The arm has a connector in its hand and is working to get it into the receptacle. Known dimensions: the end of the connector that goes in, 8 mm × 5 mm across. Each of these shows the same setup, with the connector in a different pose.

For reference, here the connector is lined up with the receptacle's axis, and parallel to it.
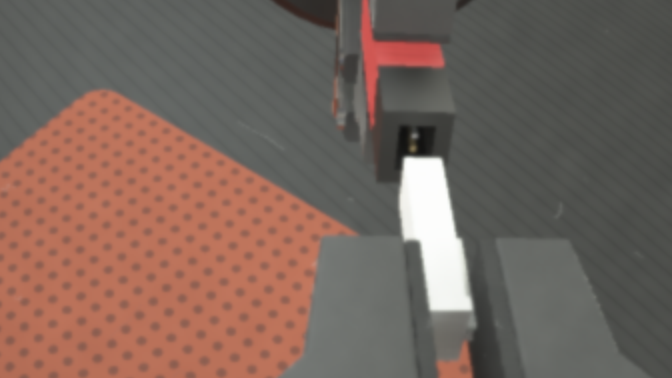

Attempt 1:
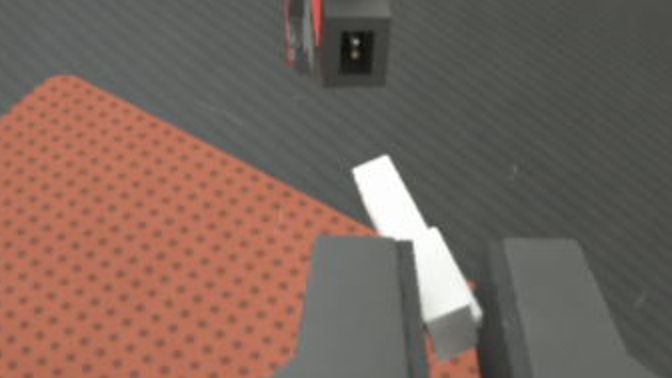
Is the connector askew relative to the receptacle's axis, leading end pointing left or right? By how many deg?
Left, 12.0°
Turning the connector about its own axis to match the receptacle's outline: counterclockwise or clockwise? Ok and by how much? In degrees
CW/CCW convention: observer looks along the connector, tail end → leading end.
Clockwise, 18.3°
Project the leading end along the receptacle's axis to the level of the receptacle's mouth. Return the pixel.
(355, 73)
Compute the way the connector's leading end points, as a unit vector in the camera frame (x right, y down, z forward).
[-0.27, -0.69, 0.67]
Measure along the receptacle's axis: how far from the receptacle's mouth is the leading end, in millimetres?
27 mm

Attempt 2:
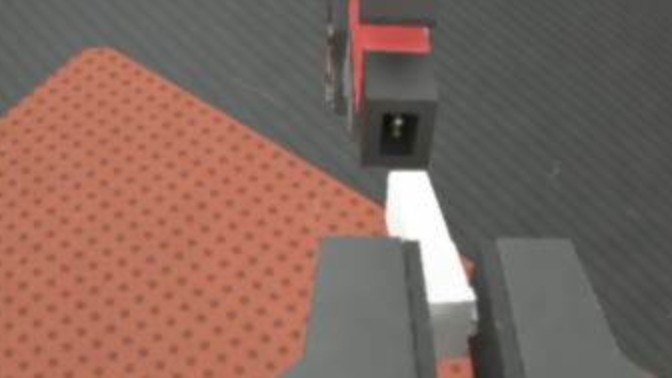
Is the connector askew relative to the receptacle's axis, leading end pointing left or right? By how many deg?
Left, 6.5°
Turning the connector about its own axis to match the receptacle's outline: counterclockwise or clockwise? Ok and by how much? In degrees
0.0°
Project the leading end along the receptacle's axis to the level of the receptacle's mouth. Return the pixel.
(399, 146)
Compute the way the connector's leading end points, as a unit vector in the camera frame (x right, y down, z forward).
[-0.08, -0.62, 0.78]
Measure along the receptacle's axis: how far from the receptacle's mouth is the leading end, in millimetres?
10 mm

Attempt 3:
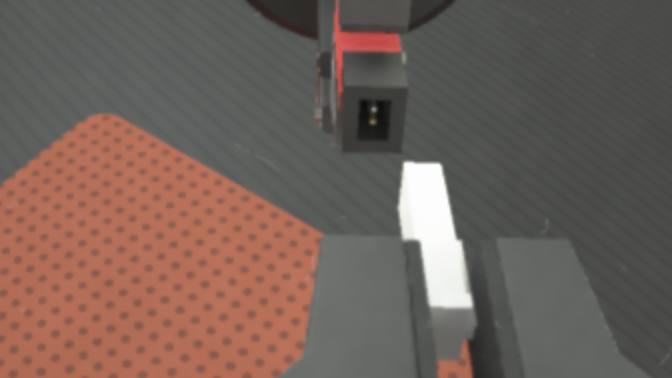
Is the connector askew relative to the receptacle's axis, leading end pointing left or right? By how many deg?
0.0°
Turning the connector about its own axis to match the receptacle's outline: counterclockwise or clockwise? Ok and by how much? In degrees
Counterclockwise, 0.3°
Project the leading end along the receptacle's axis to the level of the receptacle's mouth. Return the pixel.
(403, 95)
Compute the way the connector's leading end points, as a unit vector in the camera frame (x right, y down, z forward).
[0.00, -0.68, 0.74]
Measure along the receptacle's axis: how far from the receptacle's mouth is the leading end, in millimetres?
24 mm

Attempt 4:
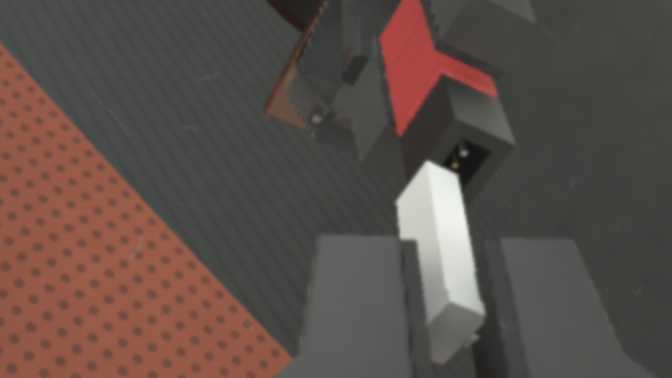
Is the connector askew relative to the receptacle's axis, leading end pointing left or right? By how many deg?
Right, 1.8°
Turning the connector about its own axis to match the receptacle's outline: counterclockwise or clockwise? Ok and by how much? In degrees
Counterclockwise, 1.6°
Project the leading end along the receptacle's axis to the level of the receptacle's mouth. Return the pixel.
(423, 171)
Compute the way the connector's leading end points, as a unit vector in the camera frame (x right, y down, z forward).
[0.03, -0.66, 0.75]
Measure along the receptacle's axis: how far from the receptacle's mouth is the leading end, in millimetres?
4 mm

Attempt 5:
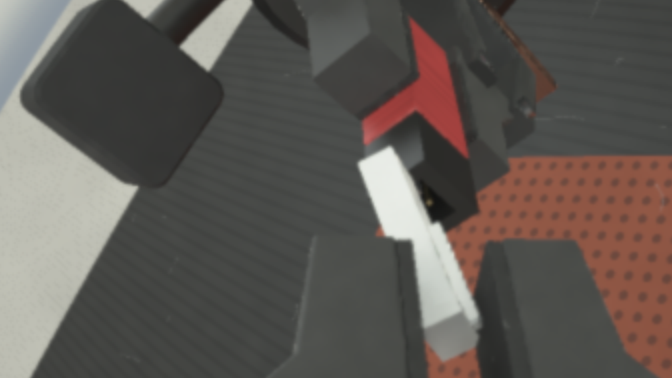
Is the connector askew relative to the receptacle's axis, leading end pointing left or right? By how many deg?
Left, 12.7°
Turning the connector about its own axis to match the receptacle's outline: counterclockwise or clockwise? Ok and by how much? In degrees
Counterclockwise, 16.7°
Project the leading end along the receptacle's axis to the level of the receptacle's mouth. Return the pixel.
(384, 163)
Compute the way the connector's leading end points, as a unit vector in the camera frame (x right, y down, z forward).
[-0.22, -0.76, 0.61]
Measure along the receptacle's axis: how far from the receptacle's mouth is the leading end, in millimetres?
1 mm

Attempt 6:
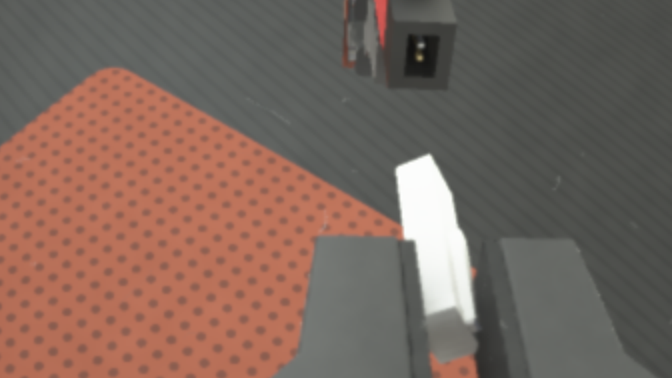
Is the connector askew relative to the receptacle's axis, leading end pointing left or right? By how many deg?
0.0°
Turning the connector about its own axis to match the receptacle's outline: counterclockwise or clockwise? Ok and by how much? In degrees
Clockwise, 29.3°
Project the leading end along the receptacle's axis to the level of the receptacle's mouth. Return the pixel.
(405, 67)
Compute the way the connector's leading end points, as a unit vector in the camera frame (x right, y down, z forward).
[0.01, -0.71, 0.71]
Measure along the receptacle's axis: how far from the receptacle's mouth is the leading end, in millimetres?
29 mm

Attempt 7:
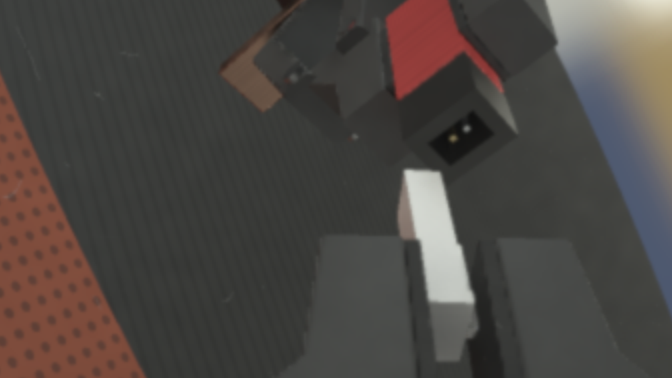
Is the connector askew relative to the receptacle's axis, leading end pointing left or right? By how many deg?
Left, 1.8°
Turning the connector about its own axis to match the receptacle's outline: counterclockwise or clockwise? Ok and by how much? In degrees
Clockwise, 43.0°
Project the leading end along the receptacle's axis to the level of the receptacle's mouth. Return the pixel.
(415, 171)
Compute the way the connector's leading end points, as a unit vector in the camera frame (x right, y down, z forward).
[0.00, -0.62, 0.78]
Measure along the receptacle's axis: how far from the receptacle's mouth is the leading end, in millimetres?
6 mm
